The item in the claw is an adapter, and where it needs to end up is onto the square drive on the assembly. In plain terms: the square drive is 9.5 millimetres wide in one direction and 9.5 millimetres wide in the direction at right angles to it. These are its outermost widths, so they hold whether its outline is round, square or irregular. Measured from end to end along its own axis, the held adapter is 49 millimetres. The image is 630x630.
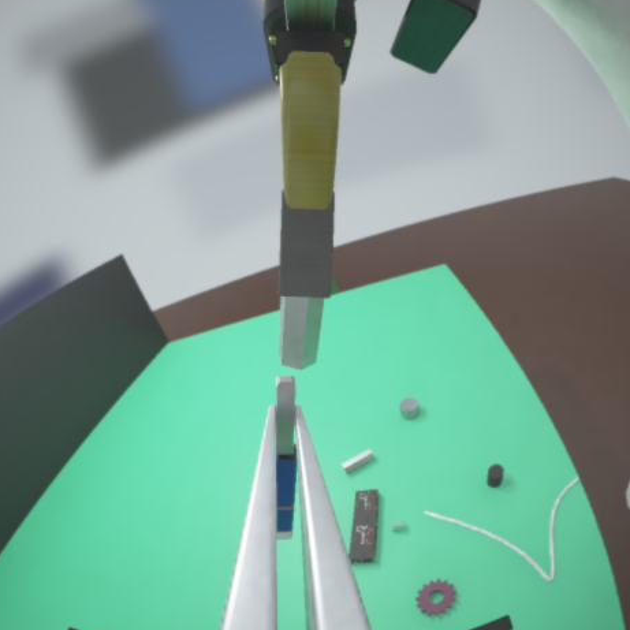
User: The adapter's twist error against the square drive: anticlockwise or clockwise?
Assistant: The twist error is clockwise.
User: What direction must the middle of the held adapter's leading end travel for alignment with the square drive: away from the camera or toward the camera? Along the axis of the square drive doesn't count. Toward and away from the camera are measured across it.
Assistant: toward
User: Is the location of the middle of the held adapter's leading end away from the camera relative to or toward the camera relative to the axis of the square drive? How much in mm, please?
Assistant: away, 2 mm
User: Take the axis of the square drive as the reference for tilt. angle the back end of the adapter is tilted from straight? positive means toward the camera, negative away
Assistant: +11°
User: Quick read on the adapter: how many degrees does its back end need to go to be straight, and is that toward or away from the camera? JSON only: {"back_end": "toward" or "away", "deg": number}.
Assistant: {"back_end": "away", "deg": 11}
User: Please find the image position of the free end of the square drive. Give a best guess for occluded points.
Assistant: [285, 378]
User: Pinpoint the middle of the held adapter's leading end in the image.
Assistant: [297, 358]
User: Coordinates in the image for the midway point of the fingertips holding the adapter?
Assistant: [304, 292]
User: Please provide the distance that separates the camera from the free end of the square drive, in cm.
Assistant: 15.7 cm
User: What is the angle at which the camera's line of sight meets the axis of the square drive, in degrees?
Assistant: 60 deg
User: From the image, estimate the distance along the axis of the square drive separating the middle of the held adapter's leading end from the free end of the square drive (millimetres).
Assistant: 10 mm
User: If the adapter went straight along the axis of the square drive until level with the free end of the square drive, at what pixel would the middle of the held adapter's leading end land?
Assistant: [296, 376]
